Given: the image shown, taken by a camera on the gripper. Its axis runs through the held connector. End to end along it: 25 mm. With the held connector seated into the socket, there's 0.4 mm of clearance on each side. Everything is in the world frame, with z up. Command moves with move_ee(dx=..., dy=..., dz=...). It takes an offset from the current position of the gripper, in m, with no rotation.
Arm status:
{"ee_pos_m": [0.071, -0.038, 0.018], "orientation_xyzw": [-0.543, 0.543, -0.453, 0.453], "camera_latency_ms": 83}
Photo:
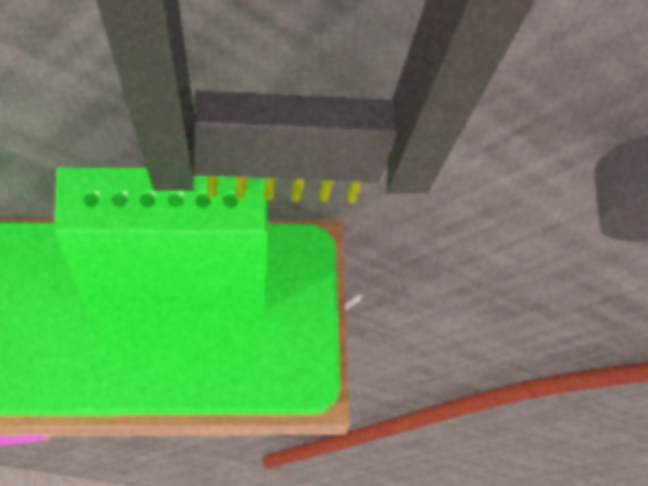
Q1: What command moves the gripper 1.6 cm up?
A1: move_ee(dx=0.000, dy=0.000, dz=0.016)
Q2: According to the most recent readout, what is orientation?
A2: [-0.543, 0.543, -0.453, 0.453]
